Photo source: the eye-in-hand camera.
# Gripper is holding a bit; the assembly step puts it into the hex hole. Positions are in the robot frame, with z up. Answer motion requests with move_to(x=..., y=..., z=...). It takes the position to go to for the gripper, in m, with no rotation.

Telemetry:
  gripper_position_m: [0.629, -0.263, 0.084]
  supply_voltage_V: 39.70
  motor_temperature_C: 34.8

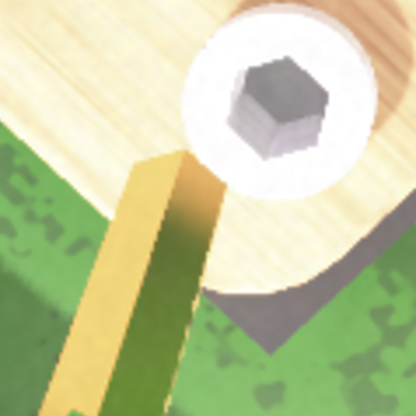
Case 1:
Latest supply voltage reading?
39.70 V

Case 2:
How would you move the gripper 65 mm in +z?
move_to(x=0.629, y=-0.263, z=0.149)
